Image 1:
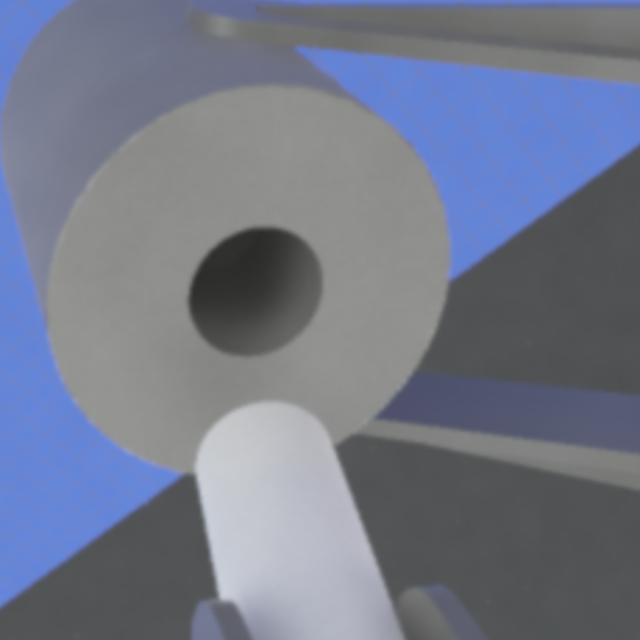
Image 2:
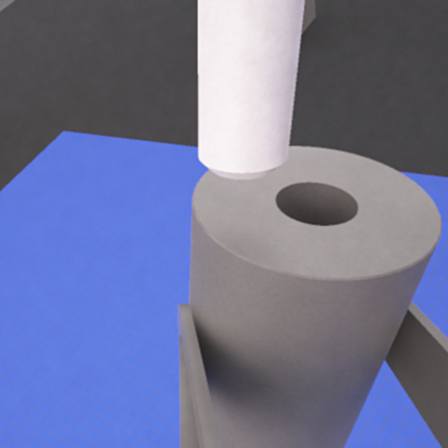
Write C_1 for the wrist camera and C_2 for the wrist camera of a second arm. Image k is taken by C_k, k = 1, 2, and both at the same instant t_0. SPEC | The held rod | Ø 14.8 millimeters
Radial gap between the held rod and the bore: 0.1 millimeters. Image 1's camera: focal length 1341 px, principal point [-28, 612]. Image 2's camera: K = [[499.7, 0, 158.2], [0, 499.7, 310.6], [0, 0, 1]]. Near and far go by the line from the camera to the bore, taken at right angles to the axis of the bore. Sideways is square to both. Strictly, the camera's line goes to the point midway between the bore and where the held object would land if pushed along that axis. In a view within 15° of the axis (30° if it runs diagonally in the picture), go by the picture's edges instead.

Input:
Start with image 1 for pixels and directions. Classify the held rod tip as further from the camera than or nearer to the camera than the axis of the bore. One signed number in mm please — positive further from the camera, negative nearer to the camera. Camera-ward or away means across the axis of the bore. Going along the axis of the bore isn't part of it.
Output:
13.0
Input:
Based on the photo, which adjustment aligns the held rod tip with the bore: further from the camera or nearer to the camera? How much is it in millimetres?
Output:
13.0 mm nearer
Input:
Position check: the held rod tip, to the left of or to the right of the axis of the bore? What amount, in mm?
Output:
8.2 mm left
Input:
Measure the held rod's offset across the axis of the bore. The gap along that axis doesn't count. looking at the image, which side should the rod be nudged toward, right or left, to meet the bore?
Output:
right
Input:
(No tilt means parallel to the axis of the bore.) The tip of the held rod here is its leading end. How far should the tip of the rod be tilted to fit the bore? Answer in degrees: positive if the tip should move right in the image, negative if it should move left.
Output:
-5.6°
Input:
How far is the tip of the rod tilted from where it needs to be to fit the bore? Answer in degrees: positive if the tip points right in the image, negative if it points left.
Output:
+5.6°
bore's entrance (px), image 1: [255, 293]
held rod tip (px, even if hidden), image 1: [261, 454]
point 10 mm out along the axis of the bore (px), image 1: [277, 327]
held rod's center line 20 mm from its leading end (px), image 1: [288, 549]
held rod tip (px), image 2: [242, 166]
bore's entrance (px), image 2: [316, 202]
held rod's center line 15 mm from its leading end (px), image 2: [246, 71]
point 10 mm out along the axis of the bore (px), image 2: [327, 152]
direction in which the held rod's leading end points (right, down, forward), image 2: [0.06, 0.78, 0.62]
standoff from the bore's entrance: 9.1 mm
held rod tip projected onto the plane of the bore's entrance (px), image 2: [237, 211]
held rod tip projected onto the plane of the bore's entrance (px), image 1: [243, 418]
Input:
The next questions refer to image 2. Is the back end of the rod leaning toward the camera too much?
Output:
No
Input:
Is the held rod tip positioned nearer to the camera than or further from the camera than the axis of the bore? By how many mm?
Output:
6.4 mm nearer
